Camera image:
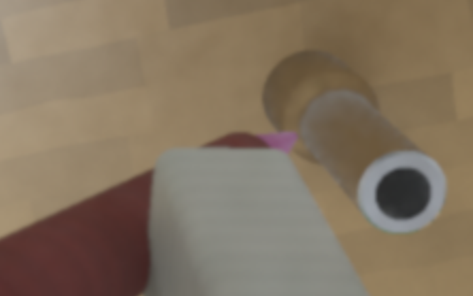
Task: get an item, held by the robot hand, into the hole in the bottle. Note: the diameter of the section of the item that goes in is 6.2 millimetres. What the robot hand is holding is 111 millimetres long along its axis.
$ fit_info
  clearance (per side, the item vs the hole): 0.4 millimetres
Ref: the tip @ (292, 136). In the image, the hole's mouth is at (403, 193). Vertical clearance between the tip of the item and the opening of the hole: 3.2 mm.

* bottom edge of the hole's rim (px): (400, 220)
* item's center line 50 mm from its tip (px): (212, 185)
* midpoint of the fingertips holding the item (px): (36, 234)
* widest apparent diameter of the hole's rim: 58 px
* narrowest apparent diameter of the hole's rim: 53 px
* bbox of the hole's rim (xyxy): [374, 166, 431, 220]
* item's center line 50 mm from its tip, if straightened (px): (401, 274)
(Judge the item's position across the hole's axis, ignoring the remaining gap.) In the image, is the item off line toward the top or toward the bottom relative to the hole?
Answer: Toward the top
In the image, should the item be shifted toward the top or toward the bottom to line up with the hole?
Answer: Toward the bottom
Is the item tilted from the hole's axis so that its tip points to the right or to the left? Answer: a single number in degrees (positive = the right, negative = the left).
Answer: 18.8
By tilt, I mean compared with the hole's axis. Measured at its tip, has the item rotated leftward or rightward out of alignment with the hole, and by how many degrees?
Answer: Rightward, 18.8°
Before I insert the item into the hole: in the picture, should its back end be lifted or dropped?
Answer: Dropped
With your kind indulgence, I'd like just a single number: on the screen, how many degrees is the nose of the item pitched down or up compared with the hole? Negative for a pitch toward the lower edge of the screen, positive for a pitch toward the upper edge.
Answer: -7.9°
